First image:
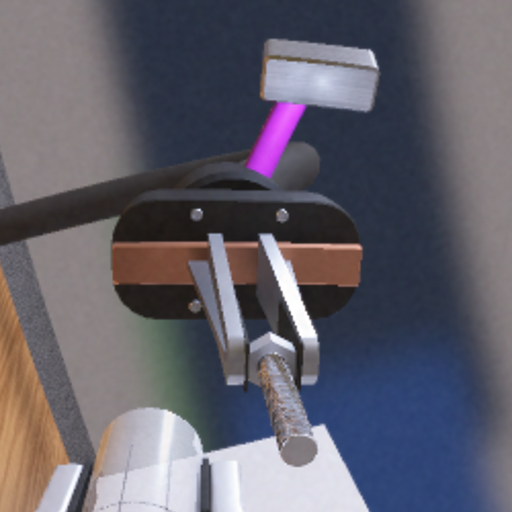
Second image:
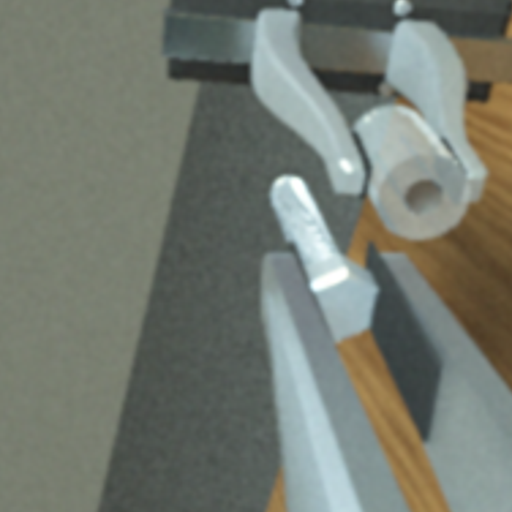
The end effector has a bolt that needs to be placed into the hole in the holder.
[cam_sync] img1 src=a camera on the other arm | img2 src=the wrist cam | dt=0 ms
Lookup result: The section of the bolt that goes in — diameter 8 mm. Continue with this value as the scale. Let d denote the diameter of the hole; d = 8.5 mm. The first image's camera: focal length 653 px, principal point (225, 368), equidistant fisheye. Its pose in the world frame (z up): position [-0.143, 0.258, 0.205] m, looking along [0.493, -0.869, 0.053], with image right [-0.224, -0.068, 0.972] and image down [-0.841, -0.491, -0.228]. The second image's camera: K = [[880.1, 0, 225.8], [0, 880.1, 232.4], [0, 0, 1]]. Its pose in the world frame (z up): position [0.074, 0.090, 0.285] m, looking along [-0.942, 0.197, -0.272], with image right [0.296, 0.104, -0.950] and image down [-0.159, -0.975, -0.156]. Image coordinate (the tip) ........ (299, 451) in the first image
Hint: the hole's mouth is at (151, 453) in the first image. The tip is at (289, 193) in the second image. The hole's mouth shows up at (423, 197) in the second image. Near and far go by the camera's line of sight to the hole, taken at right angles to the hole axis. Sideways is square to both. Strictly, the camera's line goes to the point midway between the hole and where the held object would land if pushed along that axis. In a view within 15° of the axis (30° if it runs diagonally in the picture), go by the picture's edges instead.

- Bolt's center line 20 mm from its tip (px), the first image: (284, 405)
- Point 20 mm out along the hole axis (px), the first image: (157, 406)
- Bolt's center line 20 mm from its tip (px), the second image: (306, 234)
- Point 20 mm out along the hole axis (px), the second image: (451, 237)
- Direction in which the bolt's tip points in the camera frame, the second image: [-0.11, -0.43, 0.90]
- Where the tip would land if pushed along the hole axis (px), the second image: (288, 192)
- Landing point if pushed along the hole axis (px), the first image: (299, 452)
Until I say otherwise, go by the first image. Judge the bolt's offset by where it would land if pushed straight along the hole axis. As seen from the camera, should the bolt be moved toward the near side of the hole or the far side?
near
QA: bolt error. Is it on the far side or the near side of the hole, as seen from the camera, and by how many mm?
Far side, 1 mm
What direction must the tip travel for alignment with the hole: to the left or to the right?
Left
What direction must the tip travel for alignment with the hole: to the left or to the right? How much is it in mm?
29 mm left
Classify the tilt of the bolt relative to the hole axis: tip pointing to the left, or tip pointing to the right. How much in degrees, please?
2° right
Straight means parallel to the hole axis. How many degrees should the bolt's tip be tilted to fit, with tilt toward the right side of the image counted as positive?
-2°
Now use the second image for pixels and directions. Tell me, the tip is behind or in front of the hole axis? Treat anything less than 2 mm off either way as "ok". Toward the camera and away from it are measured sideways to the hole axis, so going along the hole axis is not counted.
In front
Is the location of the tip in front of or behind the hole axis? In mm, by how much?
15 mm in front
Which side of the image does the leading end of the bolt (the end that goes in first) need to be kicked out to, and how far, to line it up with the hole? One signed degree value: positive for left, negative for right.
-2°
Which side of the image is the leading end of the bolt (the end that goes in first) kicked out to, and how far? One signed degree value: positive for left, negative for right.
2°
